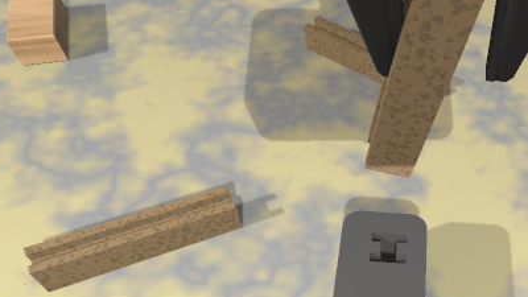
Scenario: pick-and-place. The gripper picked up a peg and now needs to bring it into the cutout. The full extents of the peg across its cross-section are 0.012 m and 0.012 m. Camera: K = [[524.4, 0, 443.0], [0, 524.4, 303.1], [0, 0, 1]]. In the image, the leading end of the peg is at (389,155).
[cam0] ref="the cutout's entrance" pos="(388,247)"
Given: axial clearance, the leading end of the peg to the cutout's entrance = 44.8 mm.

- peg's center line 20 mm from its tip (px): (406,102)
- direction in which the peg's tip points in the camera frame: [-0.30, 0.37, 0.88]
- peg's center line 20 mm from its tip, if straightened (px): (389,91)
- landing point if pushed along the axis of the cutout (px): (387,254)
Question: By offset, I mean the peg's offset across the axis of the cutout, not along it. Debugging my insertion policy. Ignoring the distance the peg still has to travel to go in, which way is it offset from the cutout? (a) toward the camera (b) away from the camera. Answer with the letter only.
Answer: a
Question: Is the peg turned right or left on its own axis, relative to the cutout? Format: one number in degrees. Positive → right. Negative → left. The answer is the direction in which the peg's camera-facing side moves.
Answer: 0
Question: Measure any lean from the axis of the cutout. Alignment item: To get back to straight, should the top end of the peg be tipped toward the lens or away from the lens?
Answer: The top end should be tipped 8° away from the lens.
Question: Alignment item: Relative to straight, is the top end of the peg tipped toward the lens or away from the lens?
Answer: The top end is tipped 8° toward the lens.
